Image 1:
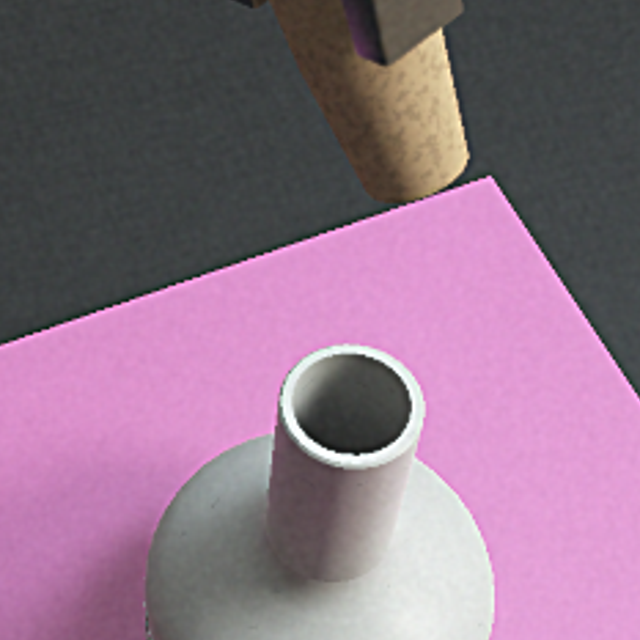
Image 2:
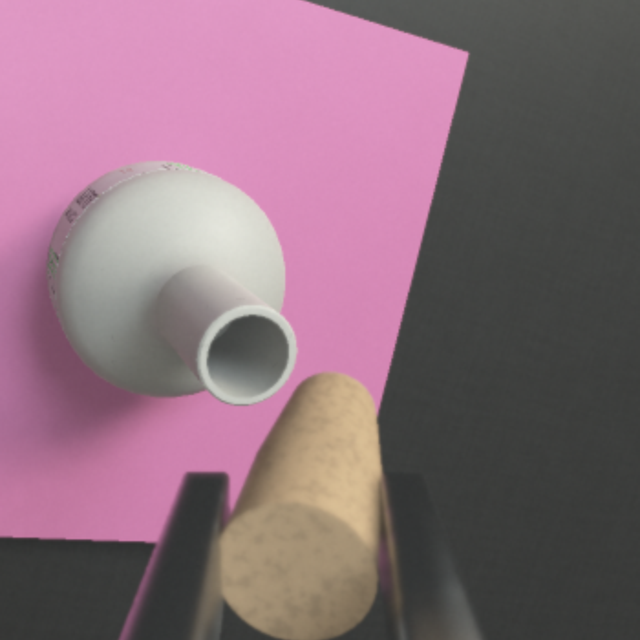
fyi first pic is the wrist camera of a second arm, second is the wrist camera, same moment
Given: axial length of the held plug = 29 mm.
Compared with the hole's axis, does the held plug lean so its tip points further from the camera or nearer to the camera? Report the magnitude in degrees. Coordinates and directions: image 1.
Nearer, 16°
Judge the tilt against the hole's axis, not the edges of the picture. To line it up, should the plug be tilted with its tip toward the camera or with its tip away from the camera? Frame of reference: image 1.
Tilt it 16° with its tip away from the camera.
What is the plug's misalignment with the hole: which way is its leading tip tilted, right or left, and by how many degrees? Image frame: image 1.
Right, 27 degrees
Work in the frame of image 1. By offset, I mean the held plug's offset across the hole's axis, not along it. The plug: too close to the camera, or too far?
Too far
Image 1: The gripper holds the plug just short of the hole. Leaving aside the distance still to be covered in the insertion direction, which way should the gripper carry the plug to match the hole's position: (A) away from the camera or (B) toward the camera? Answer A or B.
B
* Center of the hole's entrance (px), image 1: (351, 403)
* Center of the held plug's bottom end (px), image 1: (415, 170)
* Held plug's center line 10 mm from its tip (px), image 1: (383, 83)
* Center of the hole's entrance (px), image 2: (248, 356)
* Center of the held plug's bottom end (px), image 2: (332, 411)
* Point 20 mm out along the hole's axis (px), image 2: (295, 401)
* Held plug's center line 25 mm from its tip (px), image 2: (301, 545)
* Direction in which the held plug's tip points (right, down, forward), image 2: [0.15, -0.28, 0.95]
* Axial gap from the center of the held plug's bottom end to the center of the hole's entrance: 0.0360 m
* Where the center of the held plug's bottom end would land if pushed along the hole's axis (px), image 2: (238, 327)
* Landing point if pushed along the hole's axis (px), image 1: (375, 371)
